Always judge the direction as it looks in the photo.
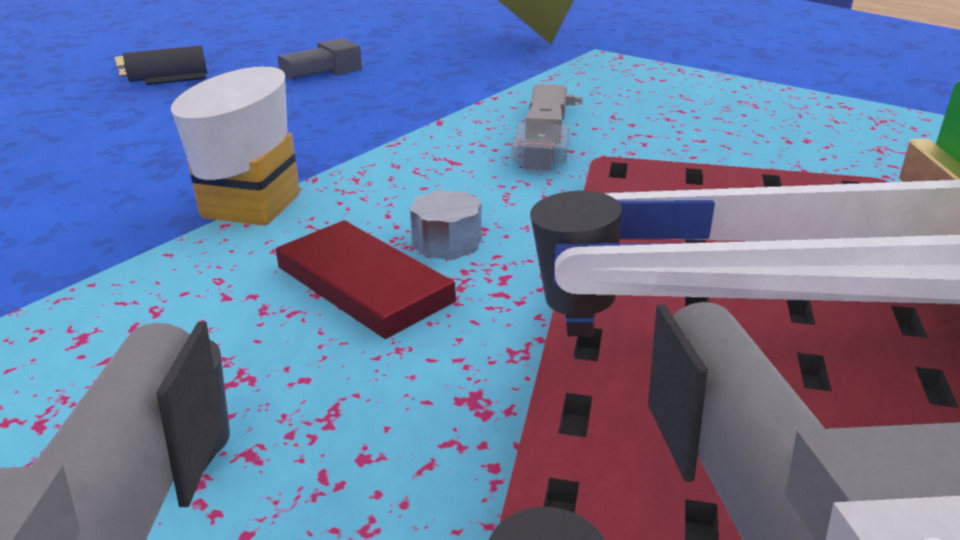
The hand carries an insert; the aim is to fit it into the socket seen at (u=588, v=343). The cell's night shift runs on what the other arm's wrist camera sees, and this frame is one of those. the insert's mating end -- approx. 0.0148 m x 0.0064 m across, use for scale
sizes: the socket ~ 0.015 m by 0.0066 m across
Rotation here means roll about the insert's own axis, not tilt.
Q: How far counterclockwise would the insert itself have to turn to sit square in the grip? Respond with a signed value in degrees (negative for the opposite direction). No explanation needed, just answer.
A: 9
